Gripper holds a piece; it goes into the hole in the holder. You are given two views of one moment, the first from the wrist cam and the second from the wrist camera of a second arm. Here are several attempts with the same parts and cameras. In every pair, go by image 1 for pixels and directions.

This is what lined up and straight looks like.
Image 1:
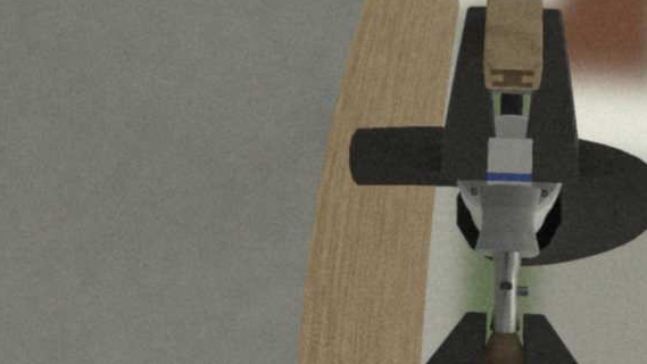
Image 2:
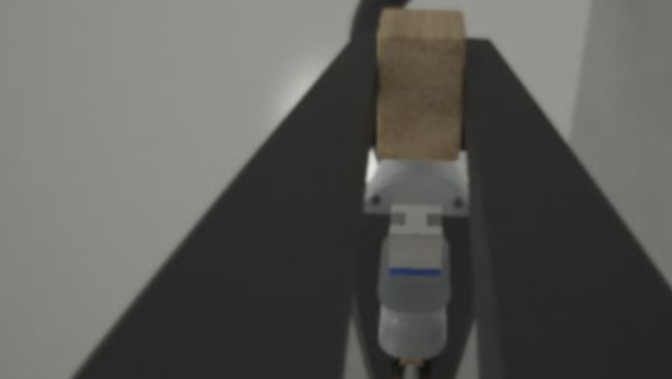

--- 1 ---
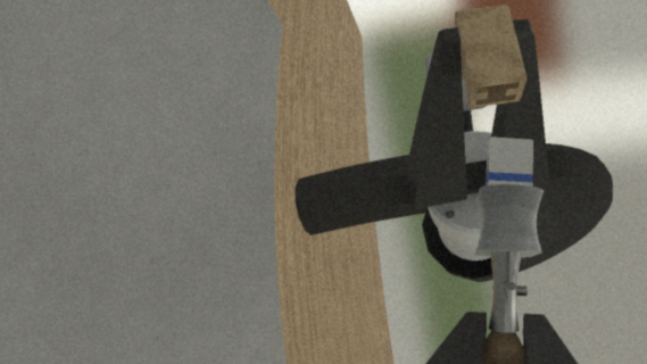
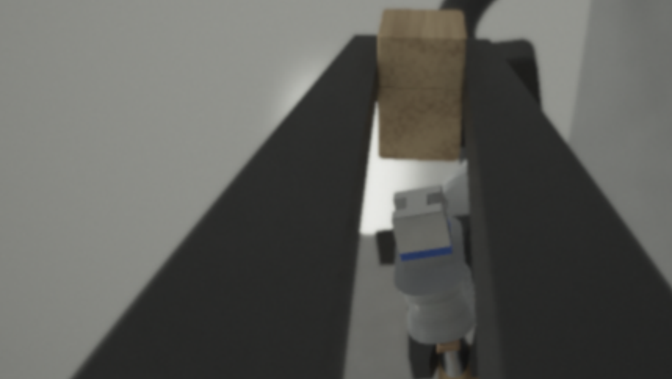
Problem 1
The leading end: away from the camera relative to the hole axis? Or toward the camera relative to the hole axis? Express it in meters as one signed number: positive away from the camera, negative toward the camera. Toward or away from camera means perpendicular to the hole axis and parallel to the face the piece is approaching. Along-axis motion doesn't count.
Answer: -0.0022

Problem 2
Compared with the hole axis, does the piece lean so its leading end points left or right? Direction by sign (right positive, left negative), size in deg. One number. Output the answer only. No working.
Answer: 13

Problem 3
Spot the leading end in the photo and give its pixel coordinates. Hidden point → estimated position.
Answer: (509, 144)

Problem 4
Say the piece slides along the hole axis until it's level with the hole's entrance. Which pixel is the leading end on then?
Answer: (497, 90)

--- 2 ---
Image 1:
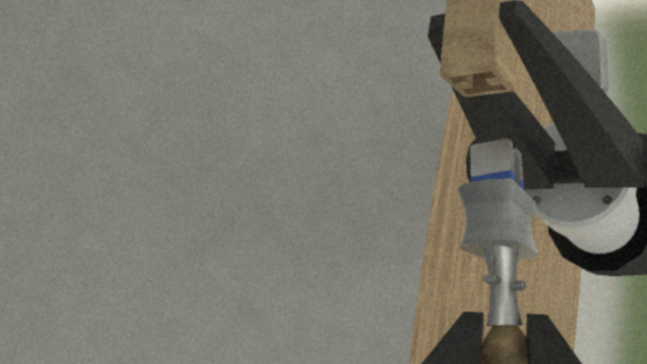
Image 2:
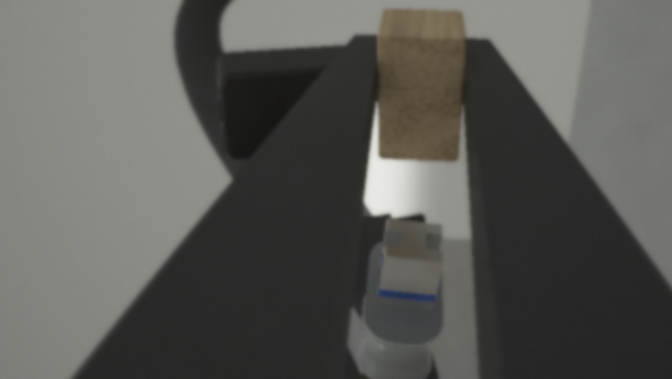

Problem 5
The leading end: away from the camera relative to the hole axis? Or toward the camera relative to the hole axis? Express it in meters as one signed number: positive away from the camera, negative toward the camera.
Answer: 0.0121

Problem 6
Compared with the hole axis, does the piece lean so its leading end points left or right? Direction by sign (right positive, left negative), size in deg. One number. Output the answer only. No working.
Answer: -4

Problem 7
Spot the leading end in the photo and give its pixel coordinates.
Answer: (496, 148)

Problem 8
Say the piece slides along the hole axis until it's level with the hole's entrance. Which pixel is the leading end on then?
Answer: (498, 102)
